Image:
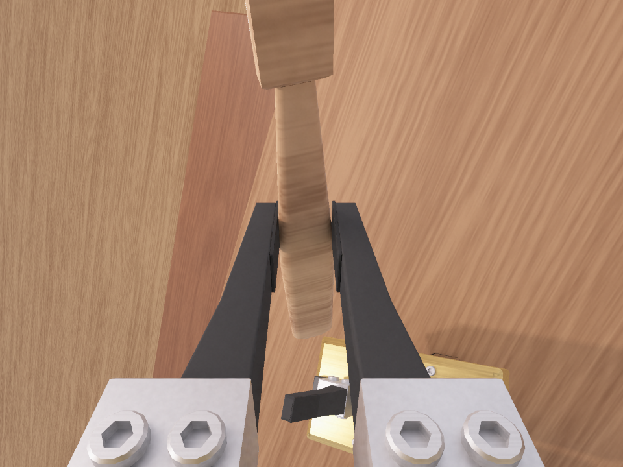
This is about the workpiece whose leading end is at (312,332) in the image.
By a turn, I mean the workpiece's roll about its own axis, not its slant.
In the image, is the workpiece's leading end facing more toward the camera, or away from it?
away
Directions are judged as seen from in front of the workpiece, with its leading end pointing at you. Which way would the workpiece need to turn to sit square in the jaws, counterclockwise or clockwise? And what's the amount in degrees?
counterclockwise, 16 degrees
